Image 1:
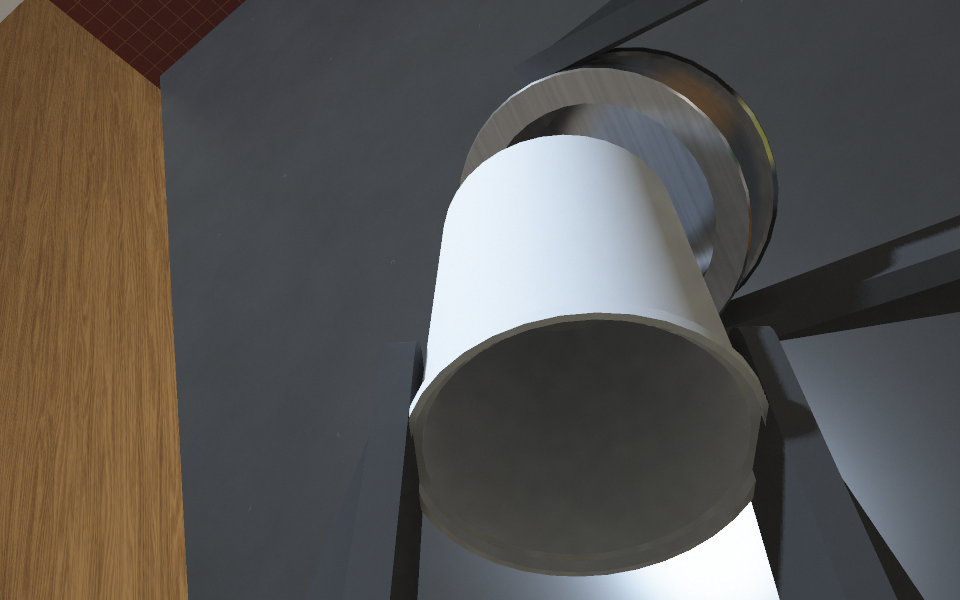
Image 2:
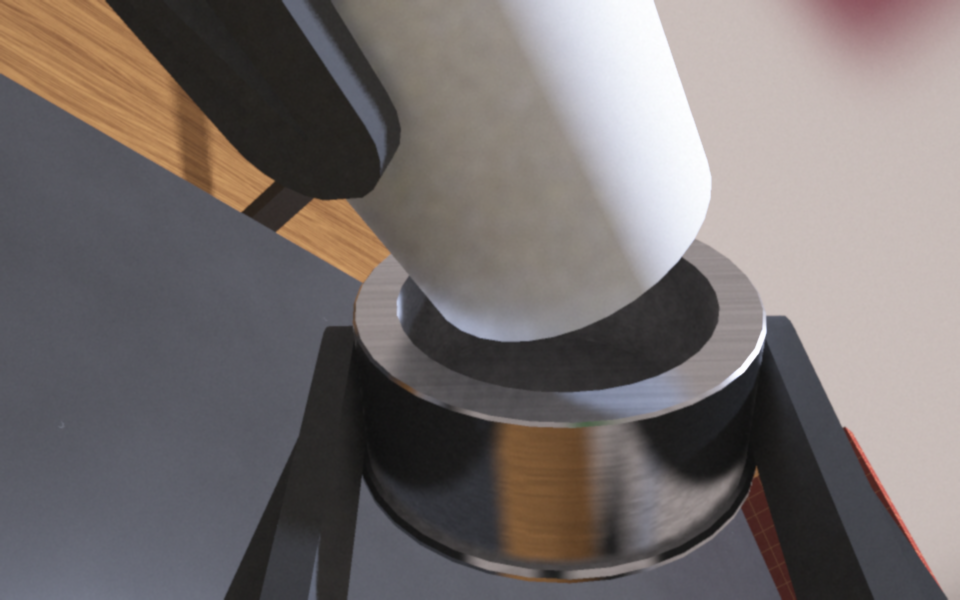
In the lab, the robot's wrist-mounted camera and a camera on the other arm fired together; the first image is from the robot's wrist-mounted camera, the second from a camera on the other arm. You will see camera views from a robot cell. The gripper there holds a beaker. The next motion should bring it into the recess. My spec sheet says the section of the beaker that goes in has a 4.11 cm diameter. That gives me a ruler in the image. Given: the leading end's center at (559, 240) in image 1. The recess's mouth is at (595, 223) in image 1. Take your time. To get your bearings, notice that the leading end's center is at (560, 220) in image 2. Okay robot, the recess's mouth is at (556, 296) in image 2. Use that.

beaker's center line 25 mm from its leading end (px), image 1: (570, 327)
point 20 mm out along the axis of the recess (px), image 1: (559, 253)
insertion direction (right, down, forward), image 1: [0.40, -0.32, 0.86]
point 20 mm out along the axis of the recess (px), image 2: (558, 161)
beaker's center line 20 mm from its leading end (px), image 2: (497, 108)
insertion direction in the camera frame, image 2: [0.03, 0.86, 0.52]
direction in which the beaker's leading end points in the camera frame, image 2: [0.44, 0.63, 0.63]
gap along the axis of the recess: 10 mm
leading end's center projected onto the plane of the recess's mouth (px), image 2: (559, 283)
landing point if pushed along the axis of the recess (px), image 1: (576, 226)
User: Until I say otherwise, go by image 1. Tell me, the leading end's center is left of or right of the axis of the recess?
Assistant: left
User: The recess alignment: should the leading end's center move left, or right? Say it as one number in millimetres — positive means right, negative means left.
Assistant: 4
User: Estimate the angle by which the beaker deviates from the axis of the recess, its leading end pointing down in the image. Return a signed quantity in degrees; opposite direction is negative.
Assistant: -15.7
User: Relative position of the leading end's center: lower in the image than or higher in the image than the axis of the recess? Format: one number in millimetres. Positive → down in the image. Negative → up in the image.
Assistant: 1
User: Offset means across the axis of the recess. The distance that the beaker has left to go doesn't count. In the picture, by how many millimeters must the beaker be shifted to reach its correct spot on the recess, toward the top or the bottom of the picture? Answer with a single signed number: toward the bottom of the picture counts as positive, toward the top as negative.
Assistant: -1 mm
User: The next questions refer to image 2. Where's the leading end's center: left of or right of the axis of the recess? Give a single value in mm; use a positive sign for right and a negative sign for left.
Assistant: 0
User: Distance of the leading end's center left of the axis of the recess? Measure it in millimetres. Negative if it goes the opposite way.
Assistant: 0
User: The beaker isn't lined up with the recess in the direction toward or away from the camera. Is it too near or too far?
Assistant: Too far
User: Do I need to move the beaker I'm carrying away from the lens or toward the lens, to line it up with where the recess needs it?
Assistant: I need to move it toward the lens.
